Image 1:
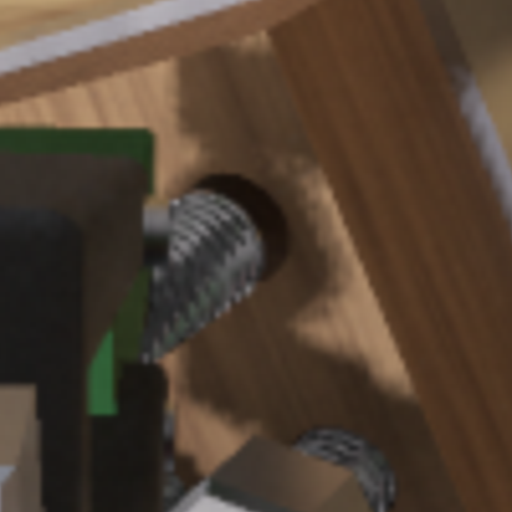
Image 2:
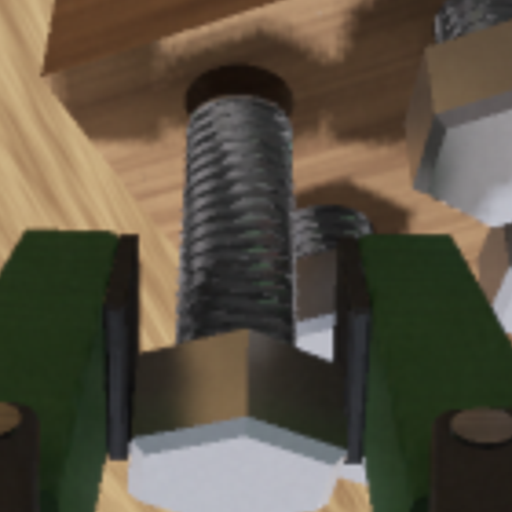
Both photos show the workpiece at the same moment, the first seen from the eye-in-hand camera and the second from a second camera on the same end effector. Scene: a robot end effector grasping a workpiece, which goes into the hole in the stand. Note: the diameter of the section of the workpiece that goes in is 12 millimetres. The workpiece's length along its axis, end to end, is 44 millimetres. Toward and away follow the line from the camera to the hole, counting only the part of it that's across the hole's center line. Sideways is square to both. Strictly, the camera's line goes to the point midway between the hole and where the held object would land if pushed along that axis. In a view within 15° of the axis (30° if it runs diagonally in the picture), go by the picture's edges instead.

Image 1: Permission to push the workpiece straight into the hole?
Yes. It's lined up and straight, so slide it straight in.
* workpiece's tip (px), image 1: [215, 243]
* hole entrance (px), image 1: [235, 228]
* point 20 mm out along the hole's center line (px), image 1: [124, 308]
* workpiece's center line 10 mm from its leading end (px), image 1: [160, 282]
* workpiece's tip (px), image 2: [239, 128]
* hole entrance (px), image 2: [239, 103]
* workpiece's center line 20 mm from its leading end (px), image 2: [237, 275]
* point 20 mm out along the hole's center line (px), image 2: [236, 244]
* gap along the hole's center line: 3.8 mm
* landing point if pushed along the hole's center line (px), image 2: [239, 103]
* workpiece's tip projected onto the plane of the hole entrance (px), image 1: [234, 229]
